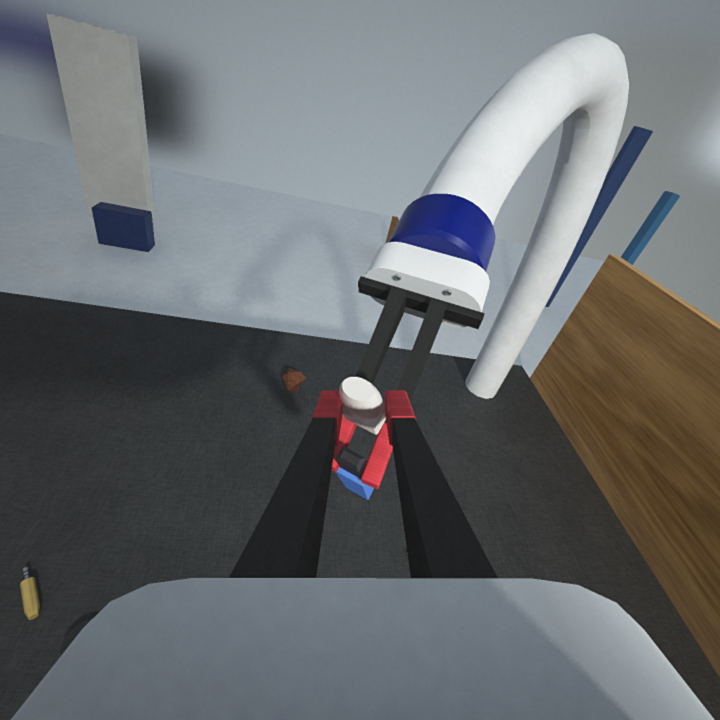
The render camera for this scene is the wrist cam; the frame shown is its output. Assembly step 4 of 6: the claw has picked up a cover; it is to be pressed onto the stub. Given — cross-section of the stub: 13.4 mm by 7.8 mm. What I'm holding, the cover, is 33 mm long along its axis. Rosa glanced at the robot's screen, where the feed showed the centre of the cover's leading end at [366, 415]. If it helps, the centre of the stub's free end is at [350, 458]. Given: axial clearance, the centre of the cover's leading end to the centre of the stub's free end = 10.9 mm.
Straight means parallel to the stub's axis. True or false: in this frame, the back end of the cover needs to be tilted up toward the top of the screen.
False
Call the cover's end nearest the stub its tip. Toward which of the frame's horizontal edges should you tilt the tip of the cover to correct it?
Toward the top edge
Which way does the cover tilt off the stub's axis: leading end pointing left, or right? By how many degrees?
Right, 4°
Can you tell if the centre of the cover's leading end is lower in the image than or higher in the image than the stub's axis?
Higher
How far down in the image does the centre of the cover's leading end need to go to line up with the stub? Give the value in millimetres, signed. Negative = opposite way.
+18.4
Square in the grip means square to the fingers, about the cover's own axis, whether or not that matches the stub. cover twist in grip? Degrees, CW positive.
+30°
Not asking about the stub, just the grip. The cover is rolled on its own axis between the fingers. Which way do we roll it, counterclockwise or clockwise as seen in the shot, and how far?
Counterclockwise, 30°
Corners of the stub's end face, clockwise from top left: [343, 450], [360, 459], [356, 466], [339, 457]
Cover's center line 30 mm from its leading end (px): [358, 391]
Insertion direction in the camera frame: [0.04, 0.44, 0.90]
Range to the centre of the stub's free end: 19.4 cm
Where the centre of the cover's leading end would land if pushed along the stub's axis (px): [367, 421]
